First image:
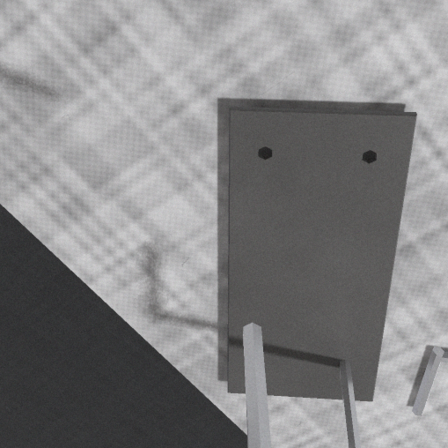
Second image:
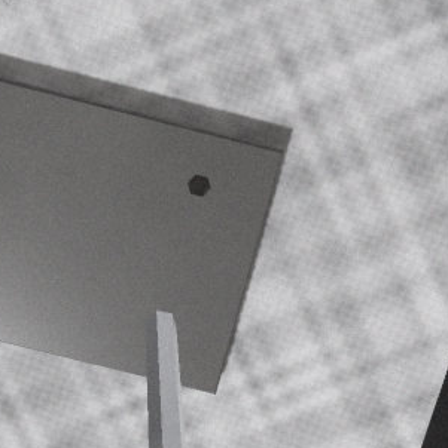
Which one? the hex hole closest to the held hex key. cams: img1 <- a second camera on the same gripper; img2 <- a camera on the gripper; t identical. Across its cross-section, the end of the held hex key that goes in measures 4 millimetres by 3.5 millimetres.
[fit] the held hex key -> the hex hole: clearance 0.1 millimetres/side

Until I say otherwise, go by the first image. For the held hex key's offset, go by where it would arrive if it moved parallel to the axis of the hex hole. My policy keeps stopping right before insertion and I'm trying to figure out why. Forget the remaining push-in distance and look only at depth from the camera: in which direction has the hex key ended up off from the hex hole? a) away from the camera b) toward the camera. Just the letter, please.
a
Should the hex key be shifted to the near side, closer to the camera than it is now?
Yes
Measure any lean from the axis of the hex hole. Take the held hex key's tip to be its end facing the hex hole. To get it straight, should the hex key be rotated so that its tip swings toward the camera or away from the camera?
Toward the camera
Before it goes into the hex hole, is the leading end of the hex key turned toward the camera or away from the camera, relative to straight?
away
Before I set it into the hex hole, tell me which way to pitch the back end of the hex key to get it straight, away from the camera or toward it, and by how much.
Away from the camera by 7°
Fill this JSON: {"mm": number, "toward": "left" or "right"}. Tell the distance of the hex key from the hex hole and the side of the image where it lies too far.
{"mm": 1.7, "toward": "left"}
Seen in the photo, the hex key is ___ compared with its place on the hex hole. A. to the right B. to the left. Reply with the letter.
B
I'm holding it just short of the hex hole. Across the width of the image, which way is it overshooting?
To the left.
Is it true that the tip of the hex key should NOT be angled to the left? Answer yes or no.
yes
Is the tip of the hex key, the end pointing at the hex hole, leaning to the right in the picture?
No
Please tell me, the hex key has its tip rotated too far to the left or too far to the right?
Too far to the left.
